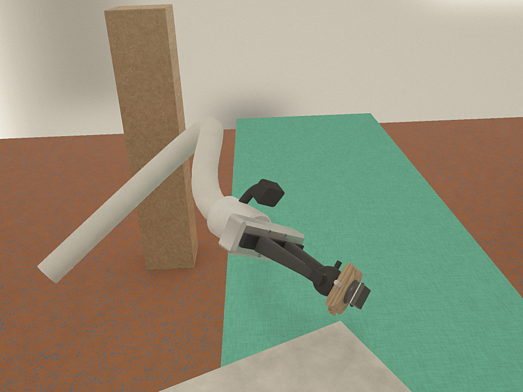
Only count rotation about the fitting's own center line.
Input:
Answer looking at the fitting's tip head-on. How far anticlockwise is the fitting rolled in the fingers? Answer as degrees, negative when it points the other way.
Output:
-17

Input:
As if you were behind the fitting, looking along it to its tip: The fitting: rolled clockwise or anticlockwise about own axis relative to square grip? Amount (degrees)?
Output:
17° anticlockwise
